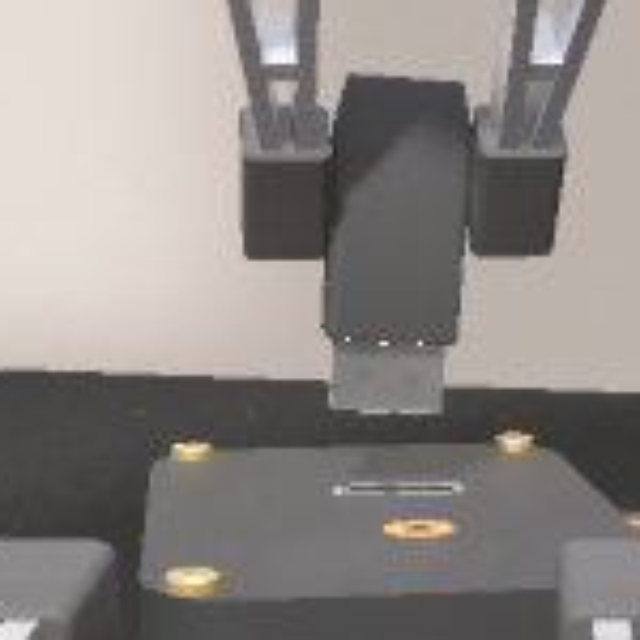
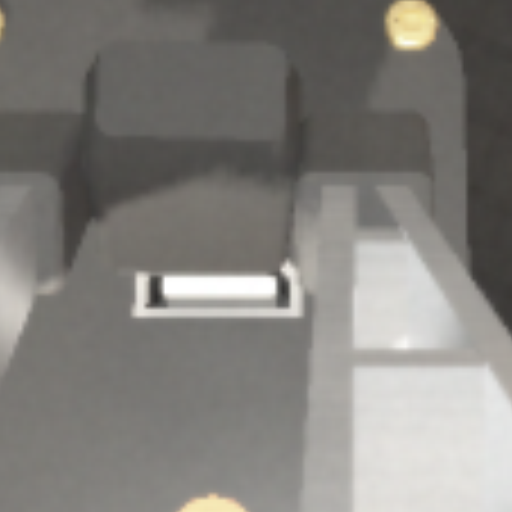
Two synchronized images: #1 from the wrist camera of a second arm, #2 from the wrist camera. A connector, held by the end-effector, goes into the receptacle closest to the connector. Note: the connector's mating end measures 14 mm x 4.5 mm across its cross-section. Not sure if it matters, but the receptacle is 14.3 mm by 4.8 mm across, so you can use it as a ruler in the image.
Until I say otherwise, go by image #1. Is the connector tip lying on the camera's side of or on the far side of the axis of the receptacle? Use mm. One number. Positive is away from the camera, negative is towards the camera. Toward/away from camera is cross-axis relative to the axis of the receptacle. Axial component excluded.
-0.3

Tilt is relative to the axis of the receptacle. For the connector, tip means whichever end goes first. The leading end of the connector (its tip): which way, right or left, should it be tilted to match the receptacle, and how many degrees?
Right, 5°

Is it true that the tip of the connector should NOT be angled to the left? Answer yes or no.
yes

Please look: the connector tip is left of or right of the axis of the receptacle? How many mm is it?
left, 1.5 mm

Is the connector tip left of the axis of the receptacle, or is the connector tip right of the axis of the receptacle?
left
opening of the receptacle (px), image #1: (397, 488)
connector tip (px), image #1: (384, 409)
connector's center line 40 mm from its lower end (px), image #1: (405, 85)
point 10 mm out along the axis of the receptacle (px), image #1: (396, 411)
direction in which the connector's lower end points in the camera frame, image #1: [-0.08, 0.97, 0.23]
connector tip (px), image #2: (194, 254)
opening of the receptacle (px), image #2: (218, 283)
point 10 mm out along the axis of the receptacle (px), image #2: (210, 253)
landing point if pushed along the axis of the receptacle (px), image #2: (203, 285)
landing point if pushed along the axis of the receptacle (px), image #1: (385, 489)
